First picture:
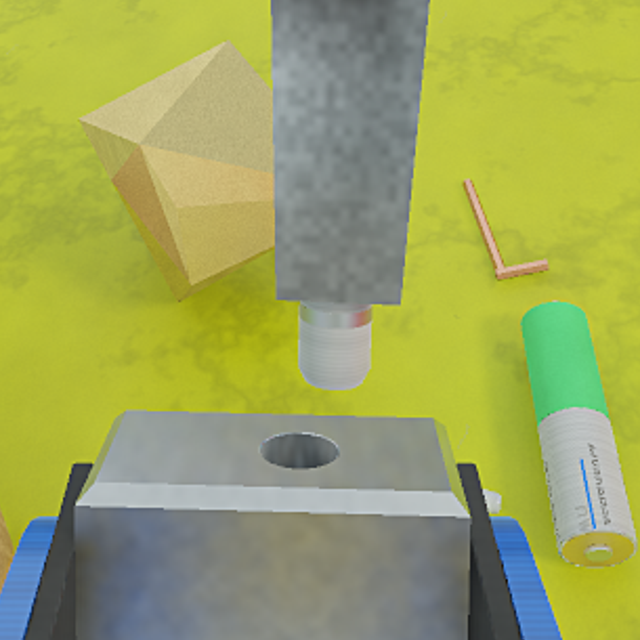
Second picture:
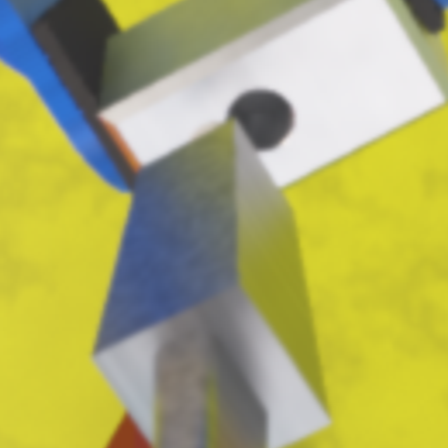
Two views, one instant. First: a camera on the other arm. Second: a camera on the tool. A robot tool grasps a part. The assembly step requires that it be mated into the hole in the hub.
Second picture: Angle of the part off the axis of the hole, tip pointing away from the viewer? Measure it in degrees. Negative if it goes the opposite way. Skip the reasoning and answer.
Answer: 0

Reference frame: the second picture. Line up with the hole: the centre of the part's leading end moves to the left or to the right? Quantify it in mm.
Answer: 3.5 mm right

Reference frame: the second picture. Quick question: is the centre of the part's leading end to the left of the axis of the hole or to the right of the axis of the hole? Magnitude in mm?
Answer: 3.5 mm left

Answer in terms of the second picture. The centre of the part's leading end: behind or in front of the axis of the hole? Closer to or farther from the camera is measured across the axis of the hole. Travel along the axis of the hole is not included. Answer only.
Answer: in front

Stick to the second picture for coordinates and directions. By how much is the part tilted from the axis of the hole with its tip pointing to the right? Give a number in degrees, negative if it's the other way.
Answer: 1
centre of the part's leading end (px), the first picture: (333, 378)
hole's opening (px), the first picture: (299, 449)
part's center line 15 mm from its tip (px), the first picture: (341, 165)
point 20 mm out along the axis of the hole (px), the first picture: (302, 178)
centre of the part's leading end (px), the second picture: (218, 143)
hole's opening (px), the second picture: (260, 120)
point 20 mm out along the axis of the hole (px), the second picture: (270, 251)
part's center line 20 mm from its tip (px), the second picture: (214, 288)
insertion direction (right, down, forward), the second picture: [-0.02, -0.30, 0.95]
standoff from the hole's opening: 6.6 mm
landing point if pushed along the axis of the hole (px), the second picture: (217, 105)
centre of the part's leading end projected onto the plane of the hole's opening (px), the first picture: (332, 470)
